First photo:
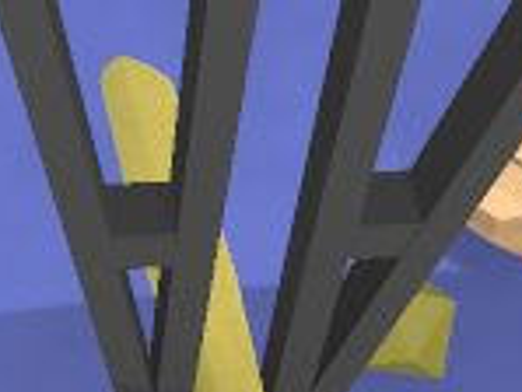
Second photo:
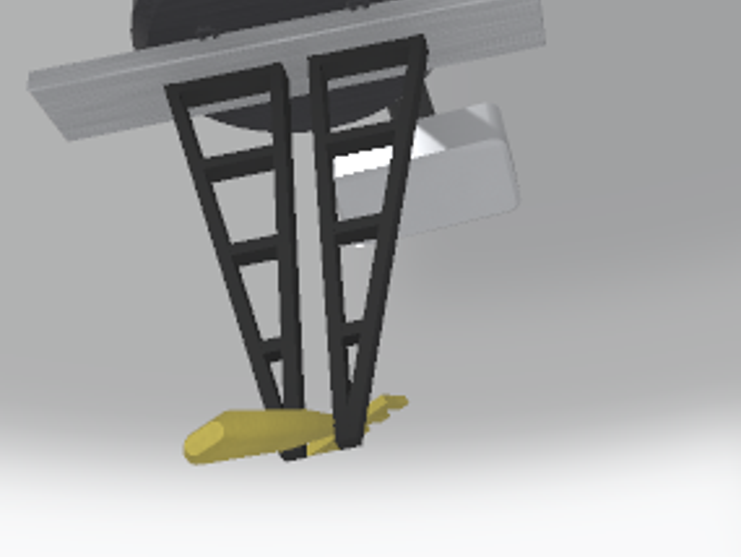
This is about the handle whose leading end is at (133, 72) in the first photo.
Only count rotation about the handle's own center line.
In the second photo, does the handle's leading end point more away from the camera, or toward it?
Toward
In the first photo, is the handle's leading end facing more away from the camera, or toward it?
Away
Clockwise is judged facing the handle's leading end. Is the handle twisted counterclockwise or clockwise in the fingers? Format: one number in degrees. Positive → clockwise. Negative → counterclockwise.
-22
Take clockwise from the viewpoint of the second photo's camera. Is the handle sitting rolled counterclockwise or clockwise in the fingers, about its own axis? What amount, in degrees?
22° counterclockwise
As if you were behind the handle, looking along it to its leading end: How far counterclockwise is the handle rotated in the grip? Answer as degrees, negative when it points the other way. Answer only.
-22
